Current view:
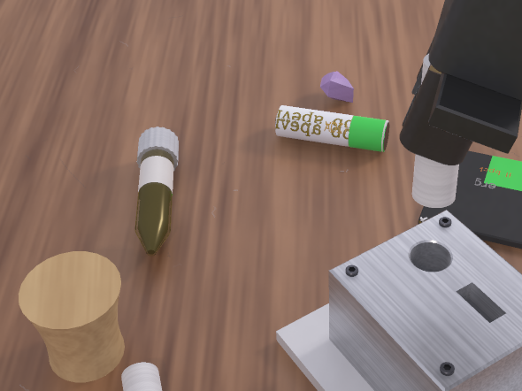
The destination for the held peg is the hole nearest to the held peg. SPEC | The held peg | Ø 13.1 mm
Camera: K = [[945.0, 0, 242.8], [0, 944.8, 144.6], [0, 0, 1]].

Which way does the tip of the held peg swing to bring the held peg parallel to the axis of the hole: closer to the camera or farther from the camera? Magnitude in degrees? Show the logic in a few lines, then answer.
If it were straight, the held peg would be seen about 47° from end-on
It's seen about 55° from end-on
Its upper end leans 55 - 47 = 8° farther from the camera, so its tip points closer to the camera
Final answer: 8 degrees farther

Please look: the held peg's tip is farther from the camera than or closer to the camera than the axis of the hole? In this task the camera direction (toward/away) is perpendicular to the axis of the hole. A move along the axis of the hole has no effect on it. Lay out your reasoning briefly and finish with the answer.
Tip at (433, 195), hole at (430, 255)
Gap along the axis ≈ 34.6 mm
Pushed straight in, it lands at (426, 271)
Its miss has a component of 16.4 px closer to the camera
Scale that way ≈ 2.2 px/mm
Offset = 16.4 / 2.2 = 7.5 mm
Final answer: closer
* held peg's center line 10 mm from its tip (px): (436, 168)
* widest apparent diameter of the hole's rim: 41 px
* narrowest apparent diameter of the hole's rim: 29 px
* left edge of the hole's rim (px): (410, 253)
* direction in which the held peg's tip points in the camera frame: [0.03, 0.84, 0.54]
